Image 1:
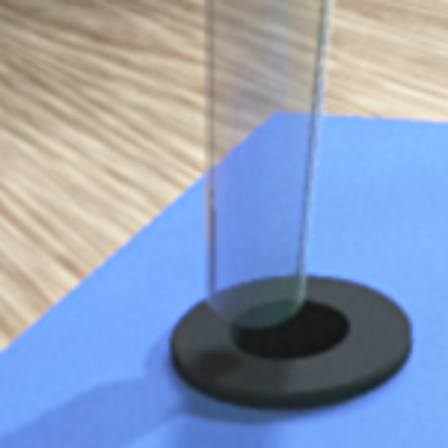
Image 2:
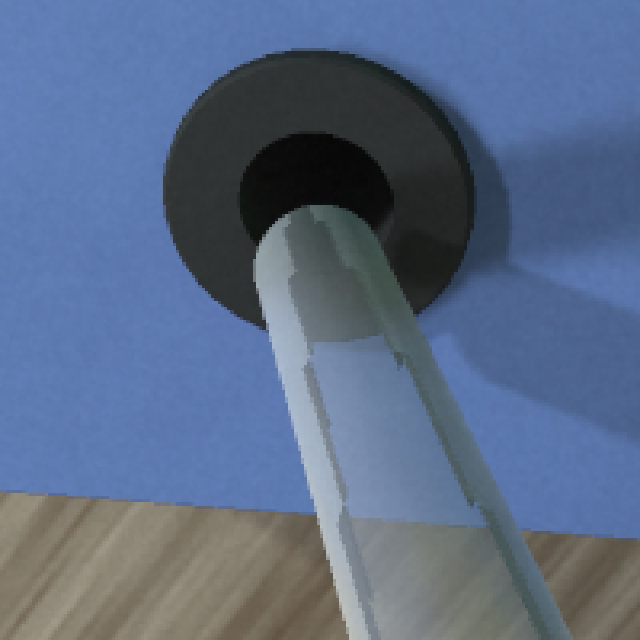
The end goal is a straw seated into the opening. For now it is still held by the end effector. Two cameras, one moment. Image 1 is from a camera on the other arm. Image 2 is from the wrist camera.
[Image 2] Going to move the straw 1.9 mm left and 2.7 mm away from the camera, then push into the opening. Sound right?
Not yet. That move goes the wrong way. Tilt the straw's tail end 10 deg left and 17 deg away from the camera, pivoting on its leading end. Shift the straw 1.9 mm left and 2.7 mm toward the camera. Then guide it straight in.
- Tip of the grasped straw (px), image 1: (254, 290)
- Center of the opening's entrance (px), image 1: (288, 328)
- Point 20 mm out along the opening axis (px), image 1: (278, 142)
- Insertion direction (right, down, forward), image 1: [0.12, 0.84, 0.54]
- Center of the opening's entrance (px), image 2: (316, 204)
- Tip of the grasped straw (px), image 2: (318, 267)
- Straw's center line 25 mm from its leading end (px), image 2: (355, 367)
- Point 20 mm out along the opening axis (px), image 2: (269, 330)
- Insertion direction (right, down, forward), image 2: [0.09, -0.29, 0.95]
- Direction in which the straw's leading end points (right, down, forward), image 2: [-0.17, -0.08, 0.98]
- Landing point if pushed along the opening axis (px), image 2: (328, 241)
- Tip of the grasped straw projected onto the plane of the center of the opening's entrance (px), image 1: (257, 328)
